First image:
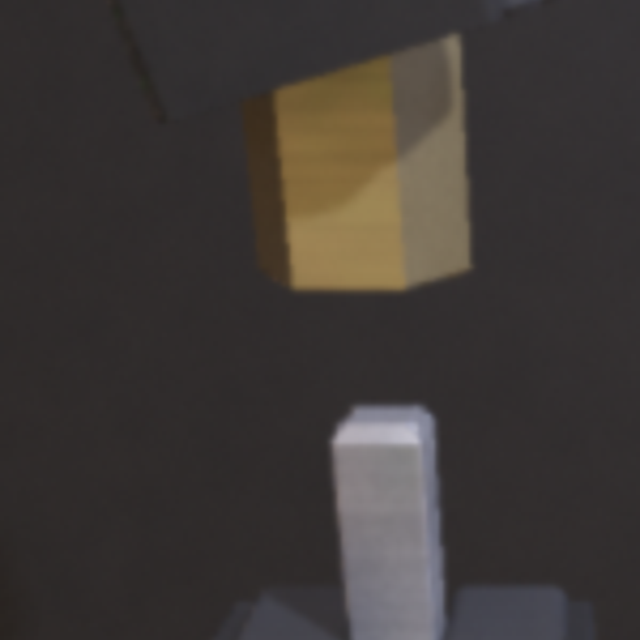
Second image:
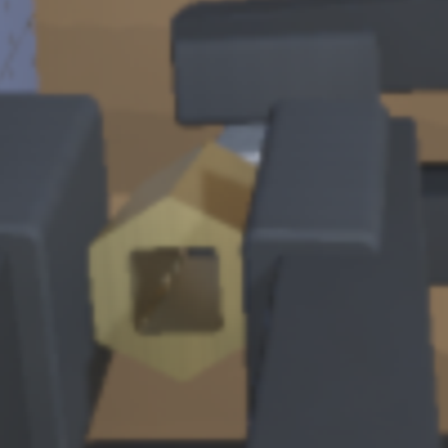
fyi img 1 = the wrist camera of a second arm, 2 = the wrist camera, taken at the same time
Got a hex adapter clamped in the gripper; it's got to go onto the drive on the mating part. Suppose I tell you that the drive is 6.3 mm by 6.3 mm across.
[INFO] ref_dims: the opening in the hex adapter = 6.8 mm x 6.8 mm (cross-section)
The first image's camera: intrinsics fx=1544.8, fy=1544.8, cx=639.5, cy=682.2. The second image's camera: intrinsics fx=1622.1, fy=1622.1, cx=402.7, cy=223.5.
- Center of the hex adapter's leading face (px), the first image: (365, 272)
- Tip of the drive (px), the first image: (382, 415)
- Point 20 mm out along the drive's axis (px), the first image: (359, 115)
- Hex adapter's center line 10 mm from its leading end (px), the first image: (352, 117)
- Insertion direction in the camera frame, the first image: [0.00, 0.90, 0.44]
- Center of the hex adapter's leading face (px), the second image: (215, 219)
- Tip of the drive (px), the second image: (237, 189)
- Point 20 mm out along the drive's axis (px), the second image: (209, 240)
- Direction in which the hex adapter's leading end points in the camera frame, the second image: [0.02, -0.23, 0.97]
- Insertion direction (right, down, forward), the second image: [0.02, -0.23, 0.97]
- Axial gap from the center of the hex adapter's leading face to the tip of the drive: 9.8 mm
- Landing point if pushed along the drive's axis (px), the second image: (228, 196)
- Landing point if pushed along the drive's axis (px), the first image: (375, 412)
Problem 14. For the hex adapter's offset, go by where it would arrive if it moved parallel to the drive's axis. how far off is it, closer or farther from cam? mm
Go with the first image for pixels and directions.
farther, 1.0 mm
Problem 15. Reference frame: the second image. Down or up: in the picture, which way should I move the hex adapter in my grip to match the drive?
up
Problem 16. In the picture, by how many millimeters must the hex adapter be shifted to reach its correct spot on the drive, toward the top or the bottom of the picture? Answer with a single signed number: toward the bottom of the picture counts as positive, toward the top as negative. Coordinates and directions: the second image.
-0.6 mm
